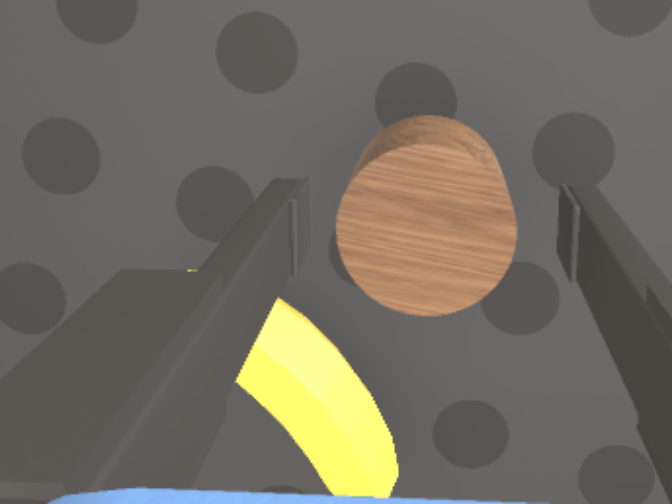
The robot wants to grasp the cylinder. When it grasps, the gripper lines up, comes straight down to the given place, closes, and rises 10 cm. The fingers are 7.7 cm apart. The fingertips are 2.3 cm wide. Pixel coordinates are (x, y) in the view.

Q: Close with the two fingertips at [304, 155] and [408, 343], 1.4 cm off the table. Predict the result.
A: It slips out as the fingers close.
